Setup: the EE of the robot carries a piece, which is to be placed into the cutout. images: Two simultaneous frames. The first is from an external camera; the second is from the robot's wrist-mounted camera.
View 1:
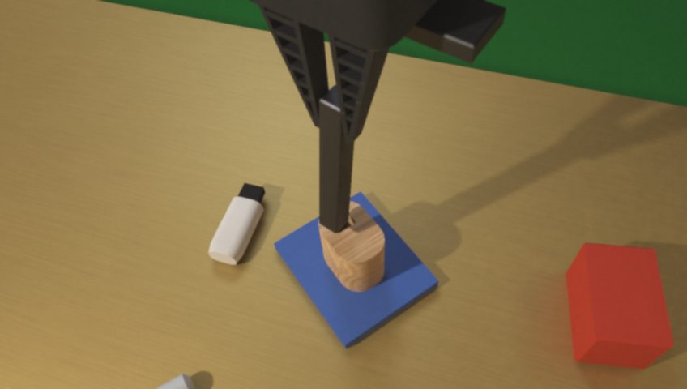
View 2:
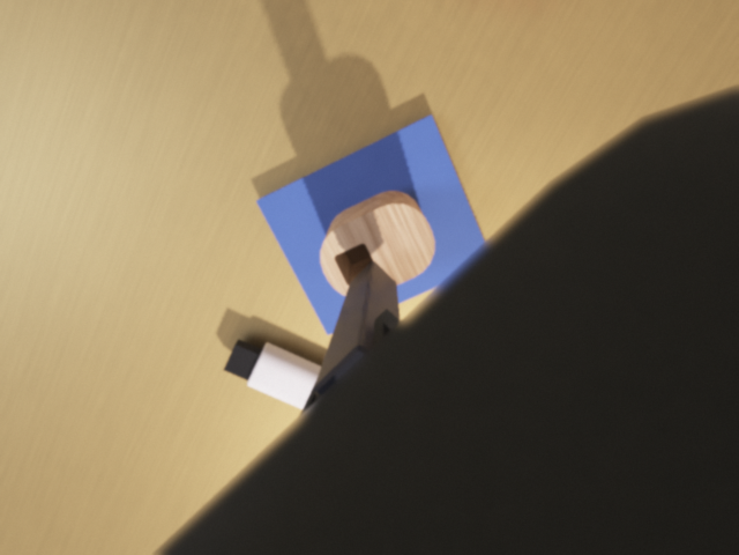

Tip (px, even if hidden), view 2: (373, 283)
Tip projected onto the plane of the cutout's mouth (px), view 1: (335, 230)
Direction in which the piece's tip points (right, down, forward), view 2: [0.04, -0.20, 0.98]
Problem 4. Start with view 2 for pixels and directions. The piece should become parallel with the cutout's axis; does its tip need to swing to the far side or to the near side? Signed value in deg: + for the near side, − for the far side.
5
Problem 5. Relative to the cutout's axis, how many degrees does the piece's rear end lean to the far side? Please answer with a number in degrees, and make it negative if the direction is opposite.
-5
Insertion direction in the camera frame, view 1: [0.06, 0.57, 0.82]
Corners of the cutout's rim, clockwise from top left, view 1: (325, 218), (343, 207), (356, 222), (337, 234)
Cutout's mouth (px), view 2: (356, 264)
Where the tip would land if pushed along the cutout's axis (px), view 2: (373, 276)
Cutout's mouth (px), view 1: (340, 220)
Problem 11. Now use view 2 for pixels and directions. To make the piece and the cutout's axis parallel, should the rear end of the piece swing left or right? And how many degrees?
2° right
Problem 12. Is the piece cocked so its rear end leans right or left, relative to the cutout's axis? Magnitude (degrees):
2° left
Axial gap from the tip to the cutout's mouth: 8.6 mm
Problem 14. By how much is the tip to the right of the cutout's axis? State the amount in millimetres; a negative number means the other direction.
5.7
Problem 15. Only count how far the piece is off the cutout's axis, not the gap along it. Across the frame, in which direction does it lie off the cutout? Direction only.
right
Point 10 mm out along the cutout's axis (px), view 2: (355, 273)
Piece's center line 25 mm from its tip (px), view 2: (370, 303)
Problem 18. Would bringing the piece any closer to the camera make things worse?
No
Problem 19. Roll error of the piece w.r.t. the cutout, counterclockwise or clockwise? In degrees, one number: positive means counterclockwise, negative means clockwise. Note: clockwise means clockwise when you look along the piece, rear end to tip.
20
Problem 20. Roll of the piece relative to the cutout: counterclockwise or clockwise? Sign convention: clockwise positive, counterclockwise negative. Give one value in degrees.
-20
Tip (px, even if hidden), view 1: (333, 221)
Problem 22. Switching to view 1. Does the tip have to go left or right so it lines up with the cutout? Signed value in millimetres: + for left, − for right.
-3.5
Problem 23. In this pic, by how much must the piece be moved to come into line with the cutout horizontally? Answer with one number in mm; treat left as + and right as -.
-3.5 mm
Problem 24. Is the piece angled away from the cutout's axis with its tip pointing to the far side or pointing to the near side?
Near side
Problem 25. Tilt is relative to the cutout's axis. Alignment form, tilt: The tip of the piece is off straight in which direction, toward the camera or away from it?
The tip is off straight by 2° toward the camera.
